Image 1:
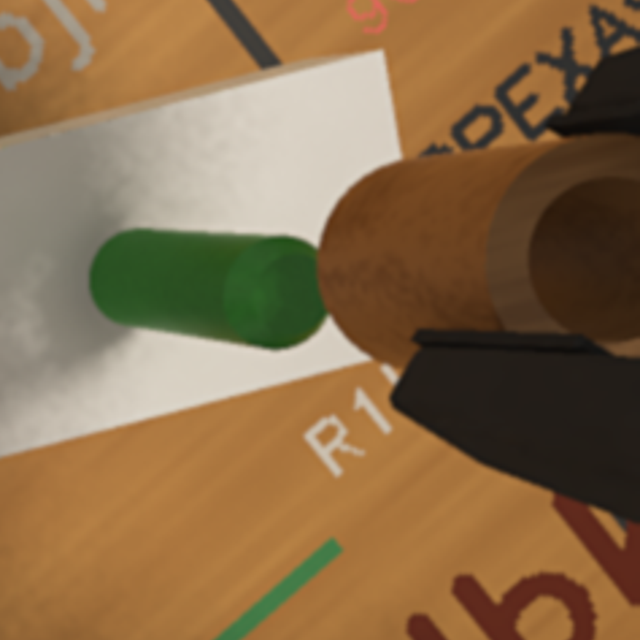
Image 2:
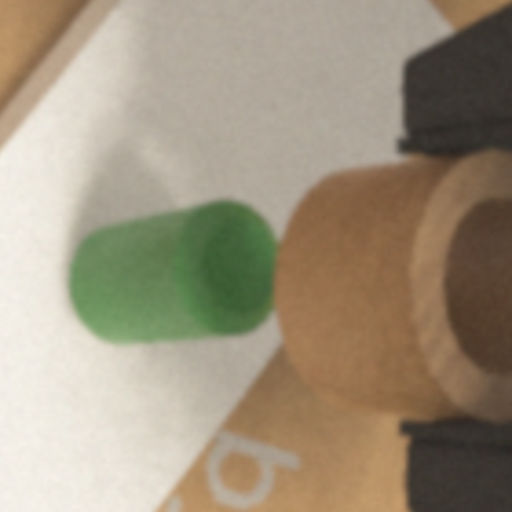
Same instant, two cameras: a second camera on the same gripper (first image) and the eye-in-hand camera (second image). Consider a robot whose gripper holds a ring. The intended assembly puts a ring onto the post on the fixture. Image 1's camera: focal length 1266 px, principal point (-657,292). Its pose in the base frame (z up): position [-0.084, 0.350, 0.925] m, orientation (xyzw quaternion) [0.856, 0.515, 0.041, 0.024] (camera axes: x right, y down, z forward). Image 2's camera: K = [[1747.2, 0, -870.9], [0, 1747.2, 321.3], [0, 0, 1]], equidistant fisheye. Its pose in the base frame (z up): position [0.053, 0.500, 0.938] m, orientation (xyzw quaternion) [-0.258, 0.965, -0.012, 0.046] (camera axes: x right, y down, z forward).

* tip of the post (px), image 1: (293,294)
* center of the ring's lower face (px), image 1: (421,264)
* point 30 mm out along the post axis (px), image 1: (563,323)
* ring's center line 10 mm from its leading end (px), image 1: (515,262)
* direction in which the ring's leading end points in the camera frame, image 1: [0.00, 0.00, 1.00]
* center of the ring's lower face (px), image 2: (361,289)
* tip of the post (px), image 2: (240,266)
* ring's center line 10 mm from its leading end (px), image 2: (433,288)
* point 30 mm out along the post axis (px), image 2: (422,237)
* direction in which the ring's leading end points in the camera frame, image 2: [0.00, 0.00, 1.00]
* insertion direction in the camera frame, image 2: [0.08, 0.05, 1.00]
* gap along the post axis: 16 mm
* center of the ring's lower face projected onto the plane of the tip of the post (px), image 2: (266,300)
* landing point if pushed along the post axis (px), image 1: (289,255)
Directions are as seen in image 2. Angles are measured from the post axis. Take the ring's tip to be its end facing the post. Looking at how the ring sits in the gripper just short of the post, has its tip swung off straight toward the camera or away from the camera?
Its tip has swung 4° toward the camera.
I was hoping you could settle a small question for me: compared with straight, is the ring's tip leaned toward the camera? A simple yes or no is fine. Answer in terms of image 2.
Yes
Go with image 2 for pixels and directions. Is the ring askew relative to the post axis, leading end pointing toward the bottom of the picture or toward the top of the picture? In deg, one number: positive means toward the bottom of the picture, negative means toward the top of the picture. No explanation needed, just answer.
-3
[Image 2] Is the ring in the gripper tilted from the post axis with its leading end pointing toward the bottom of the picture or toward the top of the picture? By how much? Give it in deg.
up, 3°
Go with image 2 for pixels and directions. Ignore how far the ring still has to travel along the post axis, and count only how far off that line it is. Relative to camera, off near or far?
Far
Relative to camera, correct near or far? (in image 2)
Near
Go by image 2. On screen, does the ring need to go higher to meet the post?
Yes
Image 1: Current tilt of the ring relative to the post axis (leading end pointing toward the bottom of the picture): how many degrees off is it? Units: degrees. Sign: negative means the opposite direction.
5
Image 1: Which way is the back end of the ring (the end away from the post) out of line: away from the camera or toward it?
Toward it
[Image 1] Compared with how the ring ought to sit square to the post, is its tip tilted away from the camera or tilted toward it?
Away from the camera
